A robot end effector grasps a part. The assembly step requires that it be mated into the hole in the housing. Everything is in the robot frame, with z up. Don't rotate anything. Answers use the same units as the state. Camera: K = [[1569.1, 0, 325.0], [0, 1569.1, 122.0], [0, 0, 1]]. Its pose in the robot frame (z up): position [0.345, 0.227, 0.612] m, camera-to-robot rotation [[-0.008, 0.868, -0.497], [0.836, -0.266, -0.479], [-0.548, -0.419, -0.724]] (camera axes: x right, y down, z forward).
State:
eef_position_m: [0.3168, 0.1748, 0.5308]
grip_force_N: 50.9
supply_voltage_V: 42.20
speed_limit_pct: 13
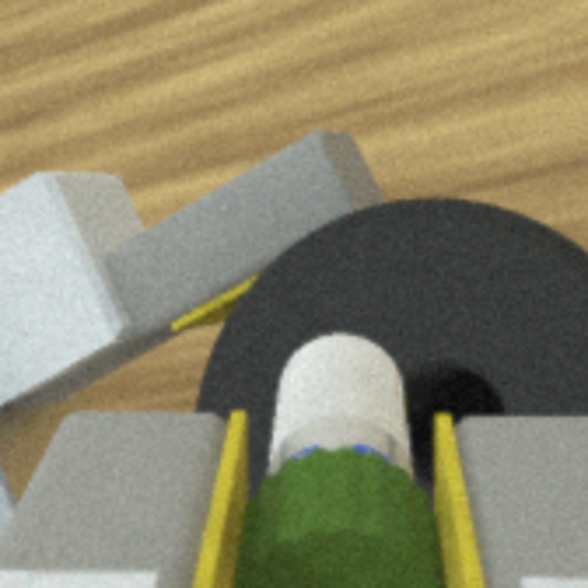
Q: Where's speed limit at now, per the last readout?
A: 13%
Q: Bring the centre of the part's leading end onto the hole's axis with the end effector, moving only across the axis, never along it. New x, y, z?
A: [0.3196, 0.1779, 0.5288]
